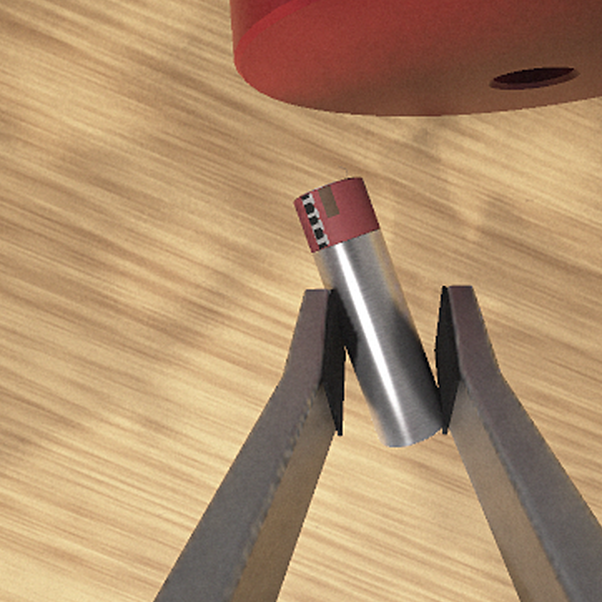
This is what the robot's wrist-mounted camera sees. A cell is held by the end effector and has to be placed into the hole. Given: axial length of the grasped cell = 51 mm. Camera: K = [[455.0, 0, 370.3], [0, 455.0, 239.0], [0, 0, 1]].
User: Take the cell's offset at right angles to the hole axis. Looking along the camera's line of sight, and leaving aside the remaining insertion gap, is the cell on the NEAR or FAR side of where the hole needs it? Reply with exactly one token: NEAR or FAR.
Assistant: NEAR
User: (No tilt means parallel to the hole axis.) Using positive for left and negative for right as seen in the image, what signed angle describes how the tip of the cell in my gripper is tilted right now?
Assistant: 17.7°
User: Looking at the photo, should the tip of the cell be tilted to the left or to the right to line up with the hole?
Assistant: To the right.
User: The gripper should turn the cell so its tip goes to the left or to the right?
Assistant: So the tip goes to the right.
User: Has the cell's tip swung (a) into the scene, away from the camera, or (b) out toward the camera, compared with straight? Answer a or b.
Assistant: a
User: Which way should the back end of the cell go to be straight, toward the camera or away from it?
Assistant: Away from the camera, by 1.9°.
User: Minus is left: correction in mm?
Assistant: 40.9 mm
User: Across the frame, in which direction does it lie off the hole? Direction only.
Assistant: left
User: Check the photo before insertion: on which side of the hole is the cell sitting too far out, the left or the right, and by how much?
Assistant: The left, 40.9 mm
